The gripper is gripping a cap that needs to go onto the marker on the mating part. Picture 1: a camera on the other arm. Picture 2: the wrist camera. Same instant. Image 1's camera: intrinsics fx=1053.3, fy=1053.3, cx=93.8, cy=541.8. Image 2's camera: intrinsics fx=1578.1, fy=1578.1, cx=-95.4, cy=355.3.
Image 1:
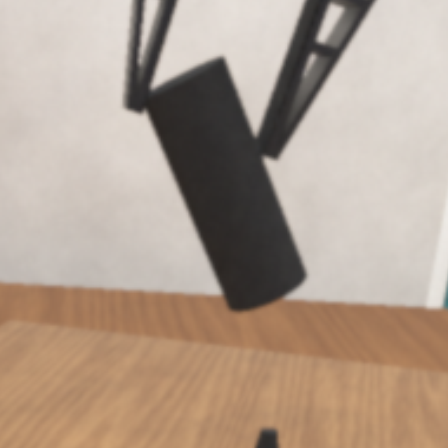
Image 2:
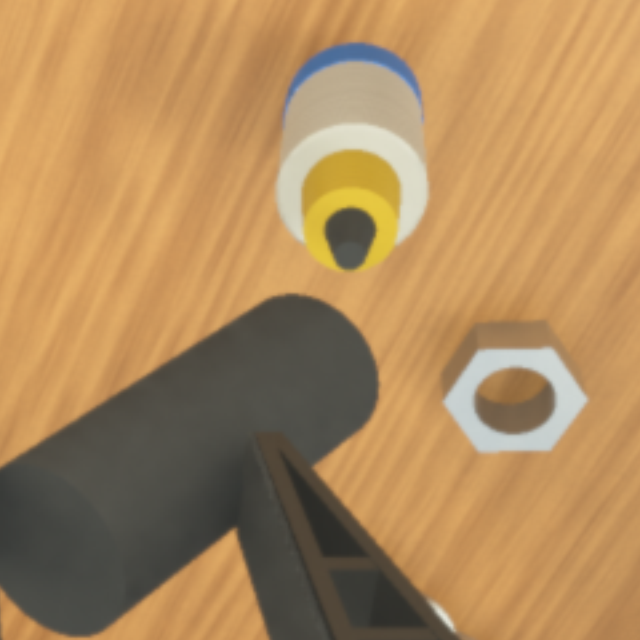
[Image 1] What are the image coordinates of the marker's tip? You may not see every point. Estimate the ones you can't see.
(269, 430)

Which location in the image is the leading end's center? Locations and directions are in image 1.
(267, 291)

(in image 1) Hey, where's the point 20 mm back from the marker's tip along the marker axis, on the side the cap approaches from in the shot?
(281, 344)

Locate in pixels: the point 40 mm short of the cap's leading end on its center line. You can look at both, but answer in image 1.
(195, 111)

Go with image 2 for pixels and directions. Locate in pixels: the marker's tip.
(349, 256)

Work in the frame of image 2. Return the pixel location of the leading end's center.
(307, 367)

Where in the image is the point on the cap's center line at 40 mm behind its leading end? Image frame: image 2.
(91, 519)

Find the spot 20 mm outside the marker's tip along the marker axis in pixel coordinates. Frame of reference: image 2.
(348, 327)

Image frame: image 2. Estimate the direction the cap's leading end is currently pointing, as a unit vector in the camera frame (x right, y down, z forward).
[0.68, -0.36, 0.63]

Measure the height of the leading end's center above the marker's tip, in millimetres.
31.3 mm

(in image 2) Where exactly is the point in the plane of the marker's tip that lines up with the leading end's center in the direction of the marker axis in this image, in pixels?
(314, 252)

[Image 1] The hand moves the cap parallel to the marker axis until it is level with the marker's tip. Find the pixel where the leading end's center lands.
(250, 429)

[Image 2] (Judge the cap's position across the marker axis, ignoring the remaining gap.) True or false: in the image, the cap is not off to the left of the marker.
False

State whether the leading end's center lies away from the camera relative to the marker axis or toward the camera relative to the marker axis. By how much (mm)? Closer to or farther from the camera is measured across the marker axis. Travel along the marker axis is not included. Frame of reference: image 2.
toward, 0.5 mm

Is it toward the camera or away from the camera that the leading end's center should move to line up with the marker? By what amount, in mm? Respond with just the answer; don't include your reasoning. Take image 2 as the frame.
away, 0.5 mm

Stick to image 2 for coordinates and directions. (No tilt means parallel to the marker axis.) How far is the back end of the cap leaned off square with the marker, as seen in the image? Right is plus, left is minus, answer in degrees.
-28.7°

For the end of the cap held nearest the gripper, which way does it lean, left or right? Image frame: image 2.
left
